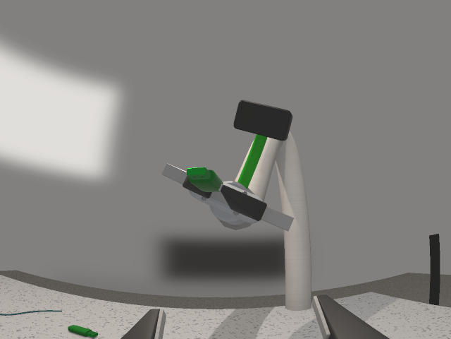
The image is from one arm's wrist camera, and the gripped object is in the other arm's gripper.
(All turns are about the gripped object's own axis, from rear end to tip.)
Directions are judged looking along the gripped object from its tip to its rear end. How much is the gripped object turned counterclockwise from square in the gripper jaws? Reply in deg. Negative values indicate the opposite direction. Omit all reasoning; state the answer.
25
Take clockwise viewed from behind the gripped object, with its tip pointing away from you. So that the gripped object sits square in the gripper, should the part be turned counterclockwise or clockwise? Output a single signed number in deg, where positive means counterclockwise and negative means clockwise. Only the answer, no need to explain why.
25
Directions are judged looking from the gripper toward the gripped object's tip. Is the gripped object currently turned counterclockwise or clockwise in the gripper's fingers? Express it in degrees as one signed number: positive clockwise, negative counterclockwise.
25
